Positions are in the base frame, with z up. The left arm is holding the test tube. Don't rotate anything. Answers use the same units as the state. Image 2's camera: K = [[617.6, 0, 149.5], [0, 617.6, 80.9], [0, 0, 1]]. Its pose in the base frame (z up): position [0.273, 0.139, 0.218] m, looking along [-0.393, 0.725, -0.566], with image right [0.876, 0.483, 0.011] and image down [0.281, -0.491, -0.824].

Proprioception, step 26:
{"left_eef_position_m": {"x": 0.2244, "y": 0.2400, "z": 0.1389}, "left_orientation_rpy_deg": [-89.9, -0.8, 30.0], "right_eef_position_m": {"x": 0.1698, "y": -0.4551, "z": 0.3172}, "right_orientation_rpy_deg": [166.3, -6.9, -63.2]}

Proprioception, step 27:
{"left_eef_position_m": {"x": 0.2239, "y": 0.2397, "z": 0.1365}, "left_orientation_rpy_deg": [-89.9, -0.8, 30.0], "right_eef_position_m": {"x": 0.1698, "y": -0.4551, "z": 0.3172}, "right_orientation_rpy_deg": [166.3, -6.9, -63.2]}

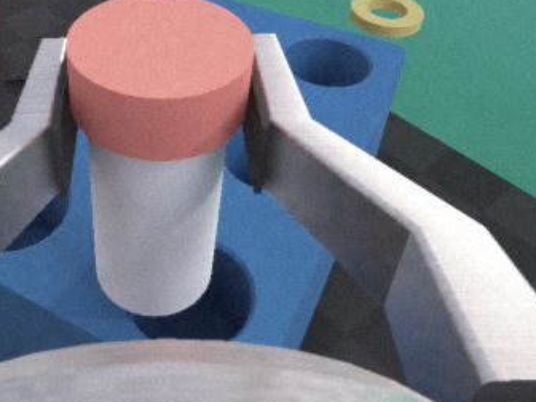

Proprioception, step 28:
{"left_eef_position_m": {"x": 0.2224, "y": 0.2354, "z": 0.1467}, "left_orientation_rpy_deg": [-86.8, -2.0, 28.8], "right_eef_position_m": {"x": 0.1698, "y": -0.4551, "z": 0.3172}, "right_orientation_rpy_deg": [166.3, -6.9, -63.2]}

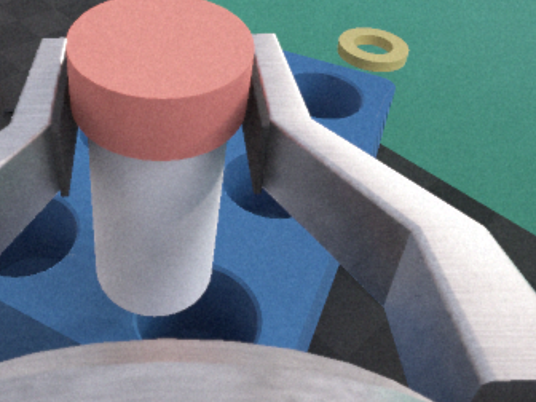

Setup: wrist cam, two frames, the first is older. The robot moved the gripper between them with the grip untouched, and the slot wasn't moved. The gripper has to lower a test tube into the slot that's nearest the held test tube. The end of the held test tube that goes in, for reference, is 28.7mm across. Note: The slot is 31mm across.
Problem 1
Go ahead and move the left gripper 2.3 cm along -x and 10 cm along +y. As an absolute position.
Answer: {"x": 0.1994, "y": 0.3354, "z": 0.1467}
